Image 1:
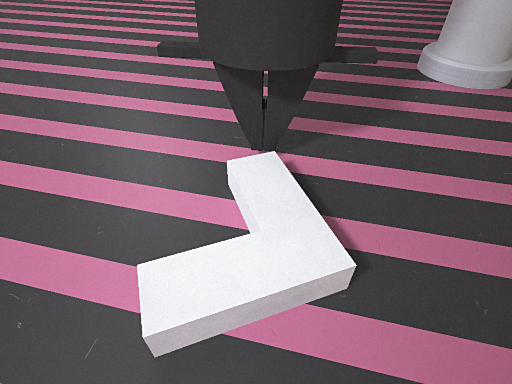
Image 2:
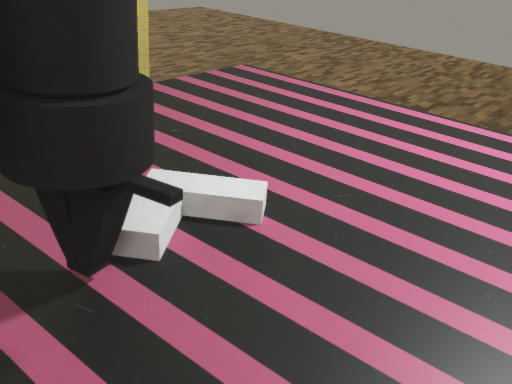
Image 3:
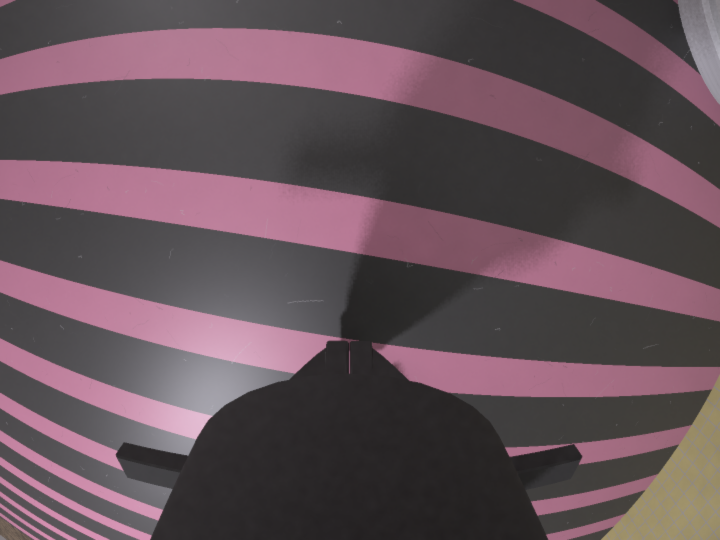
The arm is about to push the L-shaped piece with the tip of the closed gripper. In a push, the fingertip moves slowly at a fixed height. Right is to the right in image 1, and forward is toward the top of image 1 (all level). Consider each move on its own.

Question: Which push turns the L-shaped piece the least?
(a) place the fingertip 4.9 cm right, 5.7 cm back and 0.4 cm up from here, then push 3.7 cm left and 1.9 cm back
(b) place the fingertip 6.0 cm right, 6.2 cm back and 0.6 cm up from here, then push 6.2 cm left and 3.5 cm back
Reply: (a)

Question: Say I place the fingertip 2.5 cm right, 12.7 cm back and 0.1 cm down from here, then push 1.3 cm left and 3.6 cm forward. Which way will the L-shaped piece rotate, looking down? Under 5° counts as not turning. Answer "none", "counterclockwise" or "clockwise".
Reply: counterclockwise

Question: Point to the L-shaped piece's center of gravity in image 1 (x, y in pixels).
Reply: (256, 240)

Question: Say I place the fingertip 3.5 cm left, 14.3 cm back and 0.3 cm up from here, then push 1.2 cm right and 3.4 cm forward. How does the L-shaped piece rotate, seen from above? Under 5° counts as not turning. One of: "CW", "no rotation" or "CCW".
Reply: CW

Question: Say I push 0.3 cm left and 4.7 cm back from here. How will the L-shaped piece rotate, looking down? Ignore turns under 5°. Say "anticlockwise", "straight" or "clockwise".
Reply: straight

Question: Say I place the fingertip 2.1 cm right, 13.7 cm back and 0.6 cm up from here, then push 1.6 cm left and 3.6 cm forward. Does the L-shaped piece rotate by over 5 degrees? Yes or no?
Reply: No
